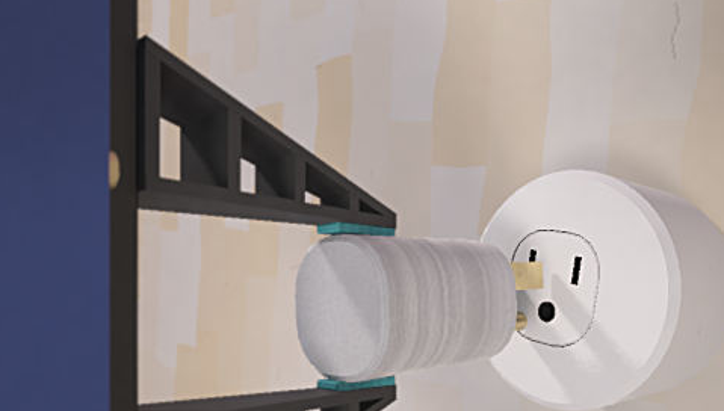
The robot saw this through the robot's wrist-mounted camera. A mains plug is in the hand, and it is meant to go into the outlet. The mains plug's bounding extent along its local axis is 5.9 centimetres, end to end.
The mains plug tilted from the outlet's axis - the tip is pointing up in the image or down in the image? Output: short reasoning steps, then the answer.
Tip at (519, 297)
50 mm back along its center line: (370, 306)
If it were straight, that would be at (368, 297)
The difference has a component of 8.7 px down in the image
At about 5.25 px/mm, that's 8.7 / 5.25 = 1.7 mm
Its back end leans asin(1.7 / 50) = 2° that way, so its tip points up in the image
=> up
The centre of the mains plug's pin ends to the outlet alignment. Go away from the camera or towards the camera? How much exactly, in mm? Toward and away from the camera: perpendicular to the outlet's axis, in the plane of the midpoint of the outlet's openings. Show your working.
Tip at (519, 297), outlet at (550, 287)
Gap along the axis ≈ 1.8 mm
Pushed straight in, it lands at (523, 297)
Its miss has a component of 26.3 px away from the camera
Scale that way ≈ 3.42 px/mm
Offset = 26.3 / 3.42 = 7.7 mm
=> towards, 7.7 mm
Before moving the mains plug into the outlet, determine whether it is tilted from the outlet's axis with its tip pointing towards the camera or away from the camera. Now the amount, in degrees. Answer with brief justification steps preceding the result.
Tip at (519, 297)
50 mm back along its center line: (370, 306)
If it were straight, that would be at (368, 297)
The difference has a component of 2.4 px towards the camera
At about 3.52 px/mm, that's 2.4 / 3.52 = 0.7 mm
Its back end leans asin(0.7 / 50) = 1° that way, so its tip points away from the camera
=> away, 1°
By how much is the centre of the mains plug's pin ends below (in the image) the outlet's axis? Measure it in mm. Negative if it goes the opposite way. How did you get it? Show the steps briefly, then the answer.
Tip at (519, 297), outlet at (550, 287)
Gap along the axis ≈ 1.8 mm
Pushed straight in, it lands at (523, 297)
Its miss has a component of 9.4 px down in the image
Scale that way ≈ 4.07 px/mm
Offset = 9.4 / 4.07 = 2.3 mm
=> 2.3
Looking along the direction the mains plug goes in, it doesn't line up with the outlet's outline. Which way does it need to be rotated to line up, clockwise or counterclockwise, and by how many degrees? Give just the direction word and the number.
clockwise 11
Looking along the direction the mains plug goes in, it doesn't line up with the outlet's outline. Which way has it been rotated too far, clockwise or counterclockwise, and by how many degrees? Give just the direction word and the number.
counterclockwise 11
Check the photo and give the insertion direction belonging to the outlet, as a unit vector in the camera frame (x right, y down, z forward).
[0.67, -0.01, 0.75]
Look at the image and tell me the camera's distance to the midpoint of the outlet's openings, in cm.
16.0 cm
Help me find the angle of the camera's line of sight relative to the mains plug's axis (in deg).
34°
